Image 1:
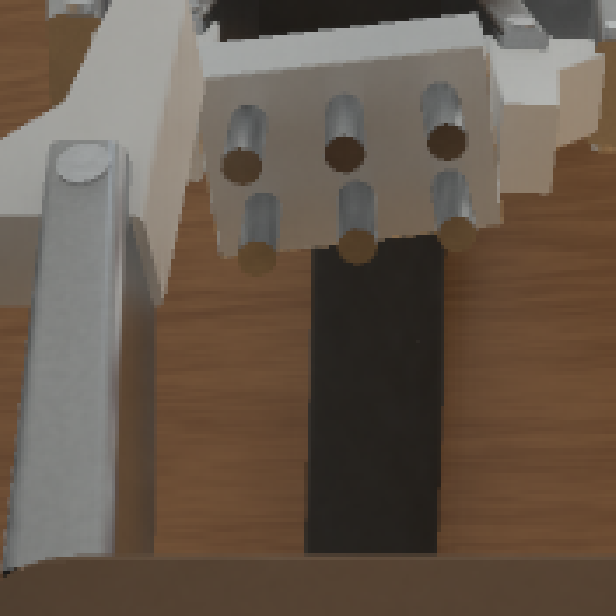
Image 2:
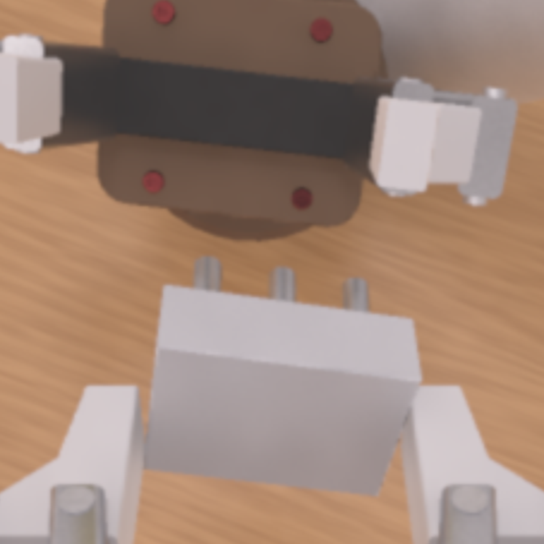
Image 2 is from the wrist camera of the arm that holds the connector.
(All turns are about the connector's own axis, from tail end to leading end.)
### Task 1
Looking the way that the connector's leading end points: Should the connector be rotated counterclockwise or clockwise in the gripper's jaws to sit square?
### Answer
Counterclockwise
